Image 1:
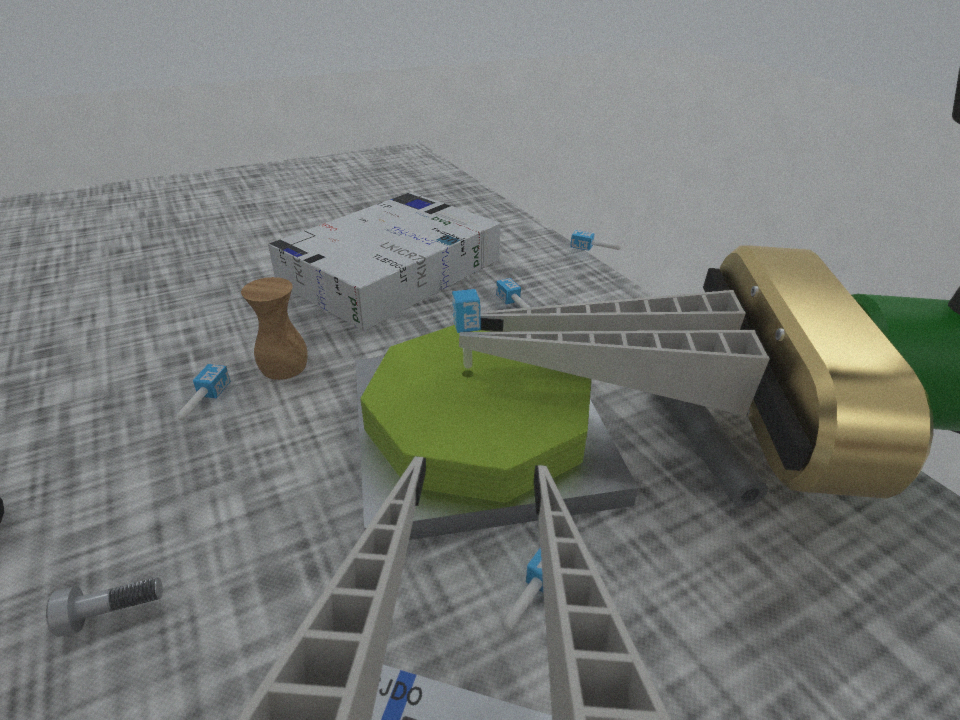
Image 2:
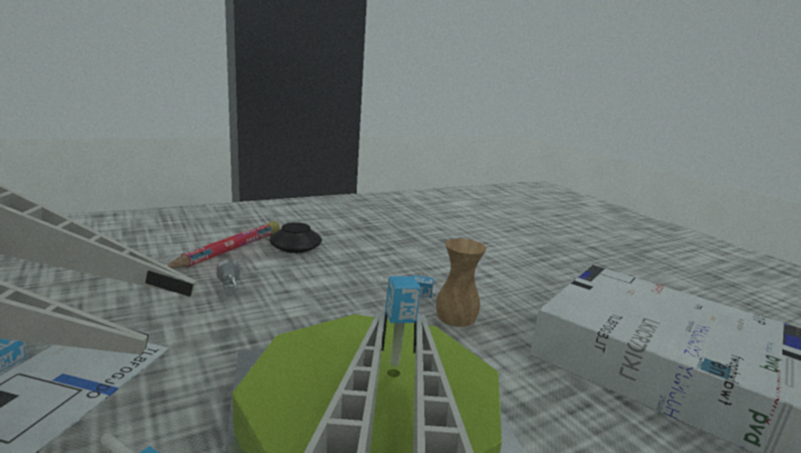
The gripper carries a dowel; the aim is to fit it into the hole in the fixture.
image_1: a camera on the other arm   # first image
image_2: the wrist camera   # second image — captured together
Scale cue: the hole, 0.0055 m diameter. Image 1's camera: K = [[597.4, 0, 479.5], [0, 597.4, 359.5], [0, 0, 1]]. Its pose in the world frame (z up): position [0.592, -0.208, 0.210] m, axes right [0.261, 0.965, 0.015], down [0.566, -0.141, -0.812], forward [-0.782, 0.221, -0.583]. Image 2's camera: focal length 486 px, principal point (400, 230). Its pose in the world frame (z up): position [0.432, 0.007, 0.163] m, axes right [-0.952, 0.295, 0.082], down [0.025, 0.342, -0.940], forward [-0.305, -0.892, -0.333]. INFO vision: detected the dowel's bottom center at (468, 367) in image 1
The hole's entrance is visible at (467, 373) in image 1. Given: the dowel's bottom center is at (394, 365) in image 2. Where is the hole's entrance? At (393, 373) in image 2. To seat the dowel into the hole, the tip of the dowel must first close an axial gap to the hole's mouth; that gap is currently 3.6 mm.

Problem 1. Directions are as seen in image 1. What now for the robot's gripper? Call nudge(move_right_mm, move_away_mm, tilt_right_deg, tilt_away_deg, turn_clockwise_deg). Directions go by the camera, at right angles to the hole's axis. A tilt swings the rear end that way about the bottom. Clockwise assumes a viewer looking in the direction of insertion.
nudge(-0.1, 0.0, 2, -2, 0)
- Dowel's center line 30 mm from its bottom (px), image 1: (466, 311)
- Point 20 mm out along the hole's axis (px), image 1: (468, 338)
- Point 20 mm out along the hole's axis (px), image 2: (397, 331)
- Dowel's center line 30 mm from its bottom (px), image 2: (402, 300)
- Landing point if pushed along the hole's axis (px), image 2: (393, 373)
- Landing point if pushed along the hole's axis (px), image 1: (468, 373)
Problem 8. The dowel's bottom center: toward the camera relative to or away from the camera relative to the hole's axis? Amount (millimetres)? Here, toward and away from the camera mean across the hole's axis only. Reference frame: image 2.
0 mm
